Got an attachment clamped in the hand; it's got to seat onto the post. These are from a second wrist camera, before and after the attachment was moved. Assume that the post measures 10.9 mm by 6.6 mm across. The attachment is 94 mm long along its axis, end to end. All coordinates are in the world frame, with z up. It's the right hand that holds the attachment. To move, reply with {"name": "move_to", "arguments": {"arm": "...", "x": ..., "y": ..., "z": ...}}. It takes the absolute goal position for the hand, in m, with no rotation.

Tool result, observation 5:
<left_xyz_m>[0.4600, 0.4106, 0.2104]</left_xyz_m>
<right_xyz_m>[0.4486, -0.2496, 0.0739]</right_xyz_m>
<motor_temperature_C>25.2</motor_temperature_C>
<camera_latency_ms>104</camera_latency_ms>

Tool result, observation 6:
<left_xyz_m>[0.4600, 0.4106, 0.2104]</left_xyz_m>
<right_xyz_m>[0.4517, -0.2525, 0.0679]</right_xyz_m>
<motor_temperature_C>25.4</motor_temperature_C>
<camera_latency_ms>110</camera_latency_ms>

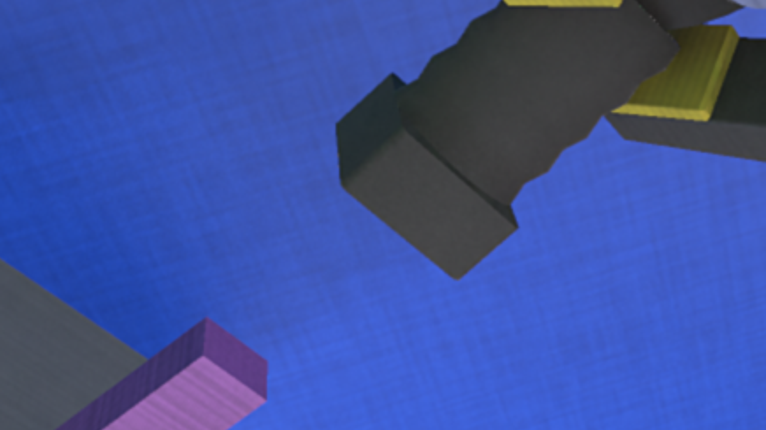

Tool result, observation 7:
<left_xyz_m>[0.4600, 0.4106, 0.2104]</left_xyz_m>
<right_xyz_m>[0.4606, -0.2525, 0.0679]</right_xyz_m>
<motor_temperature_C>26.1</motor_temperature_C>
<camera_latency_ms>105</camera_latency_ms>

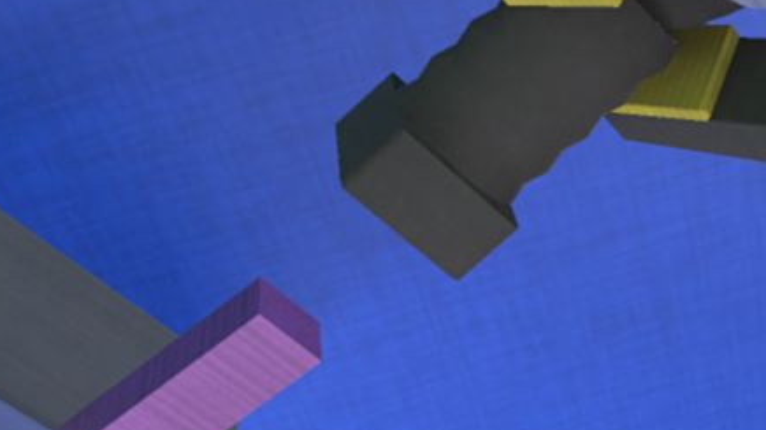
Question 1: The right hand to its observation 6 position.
{"name": "move_to", "arguments": {"arm": "right", "x": 0.4517, "y": -0.2525, "z": 0.0679}}
